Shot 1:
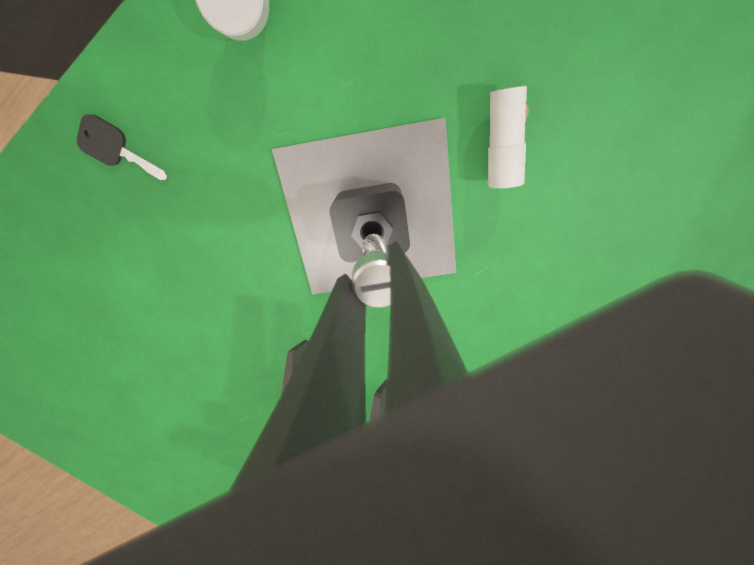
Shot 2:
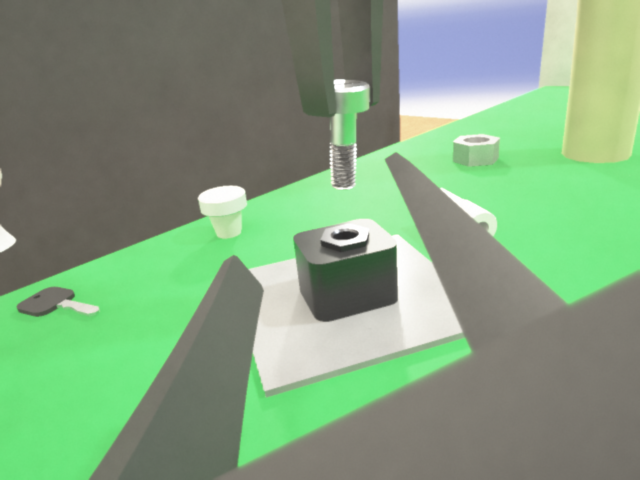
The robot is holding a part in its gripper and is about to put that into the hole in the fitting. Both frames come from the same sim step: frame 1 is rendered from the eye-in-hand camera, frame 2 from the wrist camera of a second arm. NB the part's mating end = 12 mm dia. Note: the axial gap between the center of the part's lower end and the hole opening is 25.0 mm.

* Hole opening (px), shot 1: x=371, y=232
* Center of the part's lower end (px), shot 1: x=373, y=244
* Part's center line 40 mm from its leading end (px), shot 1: x=378, y=278
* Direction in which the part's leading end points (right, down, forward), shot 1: [-0.06, -0.48, 0.88]
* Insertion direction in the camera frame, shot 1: [0.00, -0.42, 0.91]
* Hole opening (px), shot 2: x=344, y=234
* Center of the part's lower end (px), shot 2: x=343, y=185
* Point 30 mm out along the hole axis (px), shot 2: x=340, y=176
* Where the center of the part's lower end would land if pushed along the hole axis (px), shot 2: x=347, y=233
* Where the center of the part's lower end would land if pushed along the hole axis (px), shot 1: x=373, y=231
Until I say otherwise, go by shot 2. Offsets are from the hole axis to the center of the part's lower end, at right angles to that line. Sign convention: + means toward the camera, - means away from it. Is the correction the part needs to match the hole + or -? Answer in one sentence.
The correction is +.
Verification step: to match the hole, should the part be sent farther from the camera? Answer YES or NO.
NO
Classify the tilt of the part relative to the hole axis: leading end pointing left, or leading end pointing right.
Left
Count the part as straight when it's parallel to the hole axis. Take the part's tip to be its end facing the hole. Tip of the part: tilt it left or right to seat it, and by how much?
Right by 4°
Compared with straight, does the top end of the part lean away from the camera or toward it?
toward
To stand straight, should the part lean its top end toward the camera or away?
away
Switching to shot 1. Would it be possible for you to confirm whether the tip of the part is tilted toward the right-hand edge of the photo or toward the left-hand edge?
It is tilted toward the left-hand edge.
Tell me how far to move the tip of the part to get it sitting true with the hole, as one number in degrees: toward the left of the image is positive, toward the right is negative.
-4°
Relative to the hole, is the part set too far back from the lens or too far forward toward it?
Too far forward toward the lens, 1 mm.
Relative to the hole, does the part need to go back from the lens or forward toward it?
Back from the lens, 1 mm.
